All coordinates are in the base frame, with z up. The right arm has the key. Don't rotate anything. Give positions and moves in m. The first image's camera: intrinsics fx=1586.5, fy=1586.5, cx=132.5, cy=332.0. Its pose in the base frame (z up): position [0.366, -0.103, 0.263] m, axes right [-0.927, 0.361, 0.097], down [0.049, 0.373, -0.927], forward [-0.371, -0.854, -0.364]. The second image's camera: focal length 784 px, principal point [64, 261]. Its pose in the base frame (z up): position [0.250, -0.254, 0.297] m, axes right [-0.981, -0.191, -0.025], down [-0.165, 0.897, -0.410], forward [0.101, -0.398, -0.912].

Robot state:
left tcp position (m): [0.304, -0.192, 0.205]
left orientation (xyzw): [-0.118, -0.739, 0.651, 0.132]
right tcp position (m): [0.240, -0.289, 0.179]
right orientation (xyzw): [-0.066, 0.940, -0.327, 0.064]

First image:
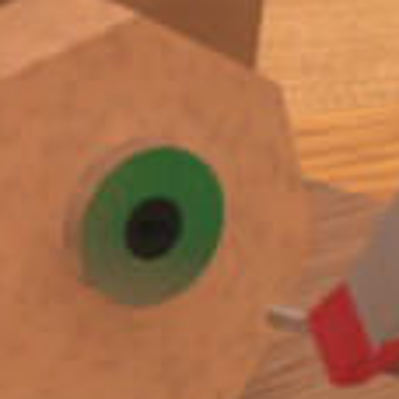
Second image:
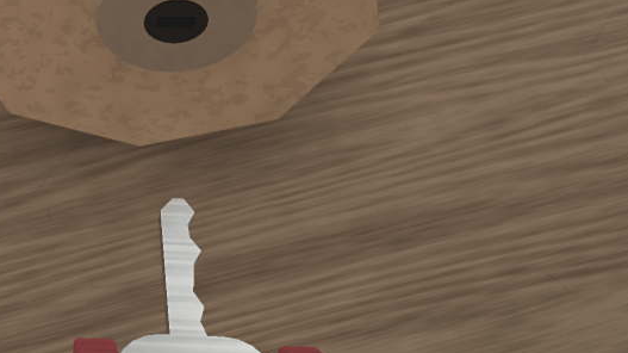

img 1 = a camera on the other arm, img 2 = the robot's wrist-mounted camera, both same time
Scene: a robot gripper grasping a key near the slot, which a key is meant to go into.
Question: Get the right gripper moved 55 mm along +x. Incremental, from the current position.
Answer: [0.055, 0.000, 0.000]
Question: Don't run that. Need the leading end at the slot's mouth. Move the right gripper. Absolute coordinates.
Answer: [0.246, -0.328, 0.181]
